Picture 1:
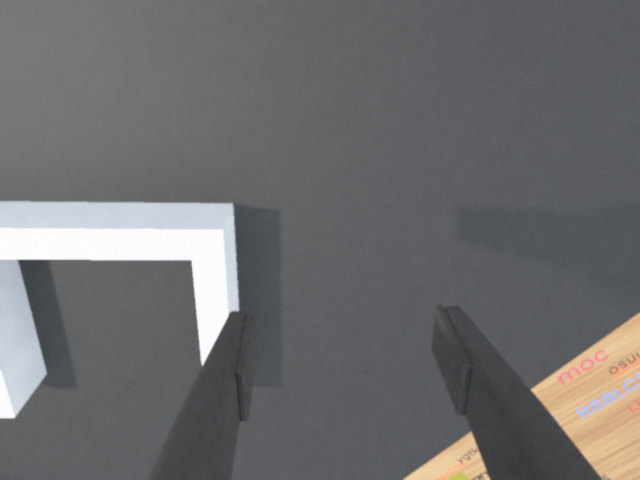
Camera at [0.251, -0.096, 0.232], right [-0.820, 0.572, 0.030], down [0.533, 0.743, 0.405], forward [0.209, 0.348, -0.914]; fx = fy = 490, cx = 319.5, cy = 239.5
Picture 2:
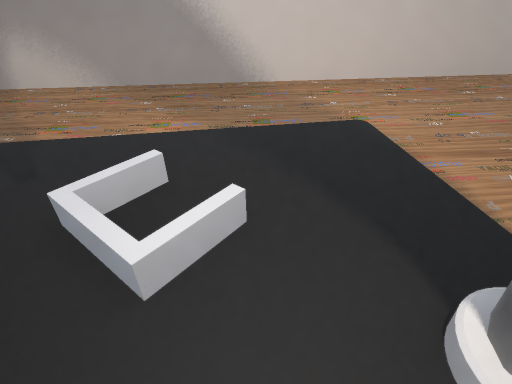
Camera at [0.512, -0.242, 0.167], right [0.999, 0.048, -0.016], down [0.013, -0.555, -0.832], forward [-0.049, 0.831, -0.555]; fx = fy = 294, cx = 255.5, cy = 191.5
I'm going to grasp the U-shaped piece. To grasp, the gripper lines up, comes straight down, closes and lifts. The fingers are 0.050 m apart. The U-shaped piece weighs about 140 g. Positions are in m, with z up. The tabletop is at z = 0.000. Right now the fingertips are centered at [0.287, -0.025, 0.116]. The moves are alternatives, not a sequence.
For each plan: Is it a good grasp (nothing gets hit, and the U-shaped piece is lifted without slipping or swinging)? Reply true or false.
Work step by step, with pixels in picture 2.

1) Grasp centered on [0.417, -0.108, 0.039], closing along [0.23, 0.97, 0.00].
Open fingertips: [91, 269] and [142, 216]
Their height above the table: 0.039 m
Way in: clear.
Between the pads: nothing. They close 0.005 m short of it.
Answer: false

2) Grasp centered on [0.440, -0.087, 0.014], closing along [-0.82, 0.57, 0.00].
Open fingertips: [151, 233] and [195, 261]
Their height above the table: 0.014 m
Way in: clear.
The fingers overlap it by 0.021 m from their tips.
Width at the pads: 0.014 m
Once gripped, the pads press on it head-on.
Weight: about 140 g
Center of mass: [135, 216], 0.057 m horizontally from the middle of where it's gripped
The pads can hold that.
Answer: true
